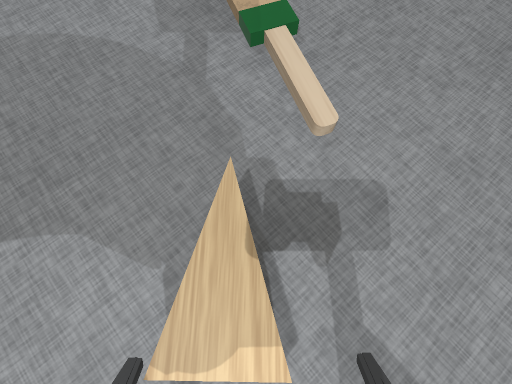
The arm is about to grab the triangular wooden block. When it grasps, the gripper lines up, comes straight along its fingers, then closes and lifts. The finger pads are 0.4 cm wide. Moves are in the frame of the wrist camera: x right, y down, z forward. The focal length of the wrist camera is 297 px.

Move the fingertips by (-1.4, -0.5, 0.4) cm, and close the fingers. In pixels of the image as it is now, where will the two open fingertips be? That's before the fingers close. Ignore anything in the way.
(114, 345) and (321, 341)

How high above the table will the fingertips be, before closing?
4.0 cm

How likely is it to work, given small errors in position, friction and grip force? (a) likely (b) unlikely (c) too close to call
a

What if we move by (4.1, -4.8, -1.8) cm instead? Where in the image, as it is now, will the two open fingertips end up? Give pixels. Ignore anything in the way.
(242, 253) and (489, 249)
